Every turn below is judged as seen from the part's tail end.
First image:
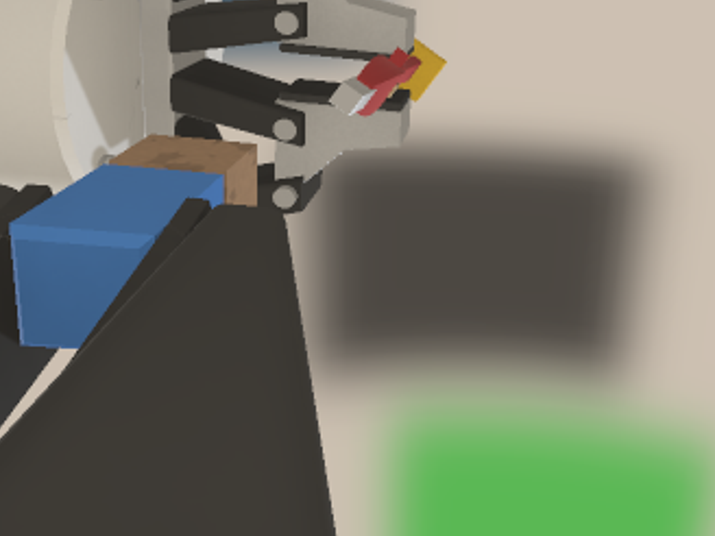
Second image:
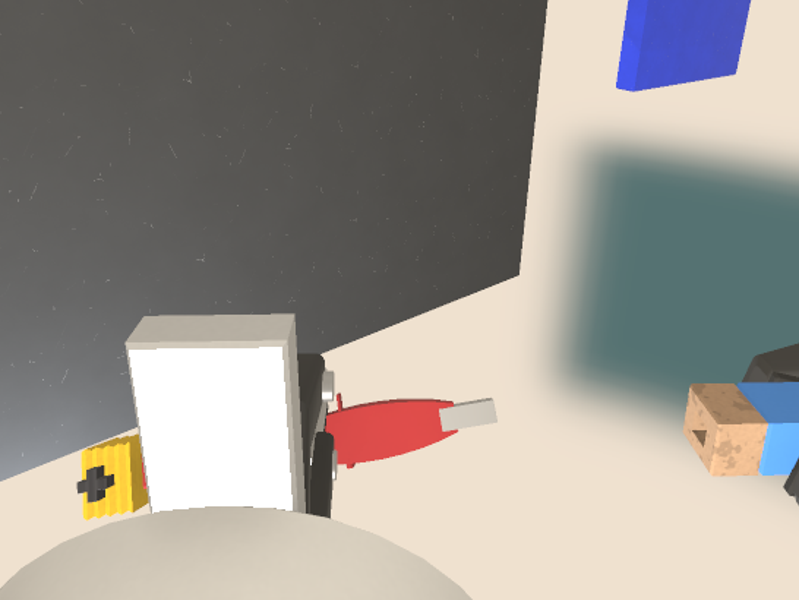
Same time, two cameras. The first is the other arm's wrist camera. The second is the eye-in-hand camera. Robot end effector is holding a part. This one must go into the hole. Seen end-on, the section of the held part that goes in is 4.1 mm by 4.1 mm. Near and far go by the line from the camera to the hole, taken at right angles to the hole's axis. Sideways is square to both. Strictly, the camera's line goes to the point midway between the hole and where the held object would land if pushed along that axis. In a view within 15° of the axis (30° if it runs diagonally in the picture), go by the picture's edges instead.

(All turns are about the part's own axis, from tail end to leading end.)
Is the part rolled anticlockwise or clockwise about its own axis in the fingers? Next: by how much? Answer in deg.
Anticlockwise, 31 deg

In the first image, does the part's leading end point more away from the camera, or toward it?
Toward
